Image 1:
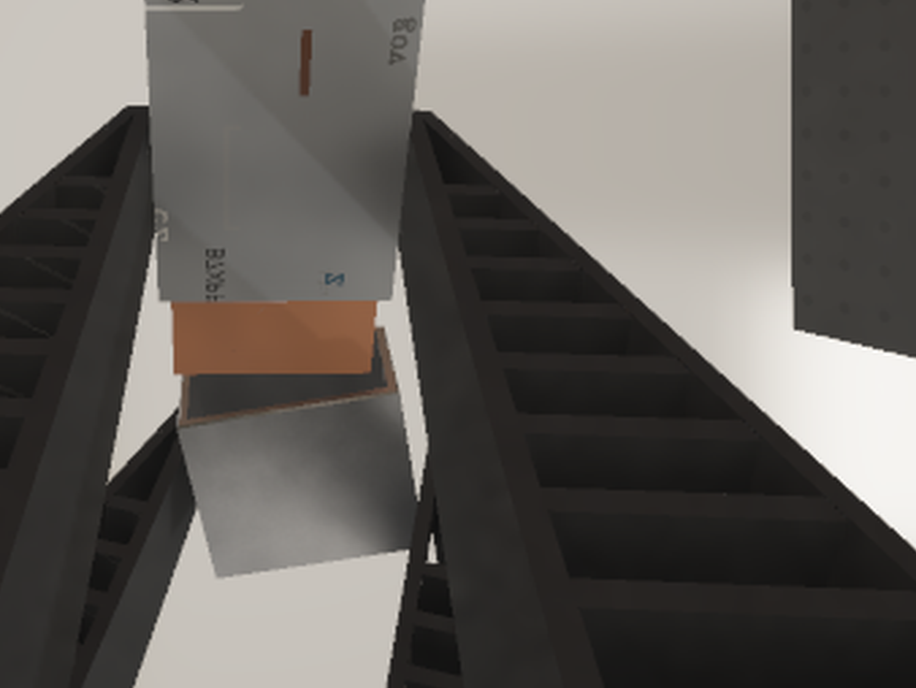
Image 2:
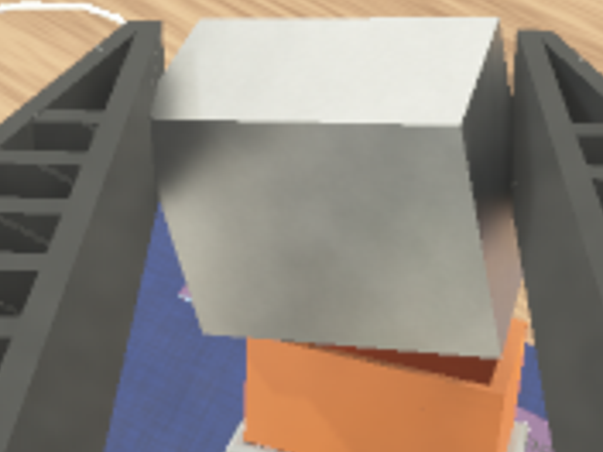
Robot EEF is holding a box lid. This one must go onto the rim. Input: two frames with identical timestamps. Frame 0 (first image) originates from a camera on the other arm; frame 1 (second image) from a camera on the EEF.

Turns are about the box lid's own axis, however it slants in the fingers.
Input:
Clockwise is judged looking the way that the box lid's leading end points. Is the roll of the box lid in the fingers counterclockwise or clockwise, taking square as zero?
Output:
Clockwise
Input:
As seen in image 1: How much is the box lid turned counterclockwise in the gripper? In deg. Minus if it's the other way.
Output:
16
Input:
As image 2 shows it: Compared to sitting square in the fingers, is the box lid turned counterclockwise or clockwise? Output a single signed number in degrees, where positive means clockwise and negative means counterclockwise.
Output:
16
